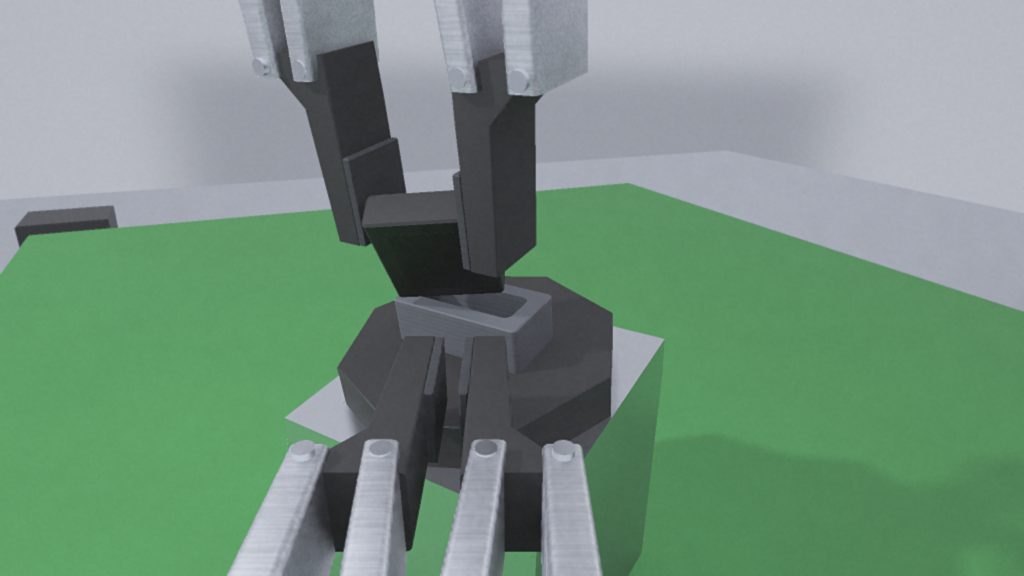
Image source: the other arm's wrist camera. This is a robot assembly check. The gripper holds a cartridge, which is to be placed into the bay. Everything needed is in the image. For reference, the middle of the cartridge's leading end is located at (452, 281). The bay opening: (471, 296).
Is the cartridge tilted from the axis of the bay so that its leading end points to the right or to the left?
Right

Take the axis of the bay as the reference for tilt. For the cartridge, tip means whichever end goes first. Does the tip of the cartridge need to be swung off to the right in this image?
No.

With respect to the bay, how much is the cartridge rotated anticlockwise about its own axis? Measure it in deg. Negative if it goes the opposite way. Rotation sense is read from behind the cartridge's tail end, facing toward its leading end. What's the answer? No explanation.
27

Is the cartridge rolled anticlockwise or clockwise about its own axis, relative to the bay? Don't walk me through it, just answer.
Anticlockwise

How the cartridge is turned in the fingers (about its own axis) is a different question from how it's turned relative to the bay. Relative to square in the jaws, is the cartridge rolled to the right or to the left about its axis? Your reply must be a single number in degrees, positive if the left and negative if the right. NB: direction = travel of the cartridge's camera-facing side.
-24

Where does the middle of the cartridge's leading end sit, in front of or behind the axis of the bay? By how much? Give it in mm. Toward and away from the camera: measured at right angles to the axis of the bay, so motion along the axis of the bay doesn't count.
Behind, 2 mm

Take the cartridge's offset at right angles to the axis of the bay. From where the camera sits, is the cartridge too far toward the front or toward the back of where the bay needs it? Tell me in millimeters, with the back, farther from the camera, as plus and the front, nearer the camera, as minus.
+2 mm

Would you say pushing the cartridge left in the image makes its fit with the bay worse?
Yes

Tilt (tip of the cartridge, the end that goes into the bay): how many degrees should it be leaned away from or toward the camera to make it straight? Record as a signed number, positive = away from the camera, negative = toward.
-27°

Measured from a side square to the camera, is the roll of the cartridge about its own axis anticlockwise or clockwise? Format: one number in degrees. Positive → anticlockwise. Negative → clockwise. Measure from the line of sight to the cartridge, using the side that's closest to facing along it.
-21
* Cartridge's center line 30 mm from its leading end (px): (430, 222)
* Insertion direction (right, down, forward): [0.07, 0.87, 0.49]
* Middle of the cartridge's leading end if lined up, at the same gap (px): (469, 281)
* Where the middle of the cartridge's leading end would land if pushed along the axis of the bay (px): (454, 296)
